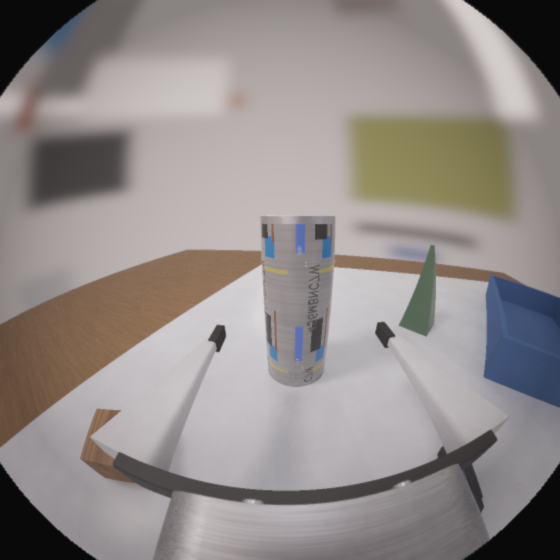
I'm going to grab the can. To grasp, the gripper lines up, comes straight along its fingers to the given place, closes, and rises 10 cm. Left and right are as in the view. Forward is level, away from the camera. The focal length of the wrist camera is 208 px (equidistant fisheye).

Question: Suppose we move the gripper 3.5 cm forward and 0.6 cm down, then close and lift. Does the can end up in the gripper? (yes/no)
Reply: yes

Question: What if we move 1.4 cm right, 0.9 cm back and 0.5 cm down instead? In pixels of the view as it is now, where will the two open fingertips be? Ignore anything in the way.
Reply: [246, 345] and [397, 338]

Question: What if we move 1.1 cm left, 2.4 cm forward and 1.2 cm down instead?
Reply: [221, 327] and [347, 326]

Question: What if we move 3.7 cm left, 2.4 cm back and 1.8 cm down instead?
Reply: [167, 371] and [325, 380]

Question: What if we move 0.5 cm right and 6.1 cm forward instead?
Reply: [247, 294] and [353, 292]

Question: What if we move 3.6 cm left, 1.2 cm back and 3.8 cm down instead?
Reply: [182, 381] and [319, 388]

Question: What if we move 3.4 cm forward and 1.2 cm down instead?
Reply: [237, 320] and [356, 318]

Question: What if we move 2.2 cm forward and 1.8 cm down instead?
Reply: [235, 335] and [360, 333]
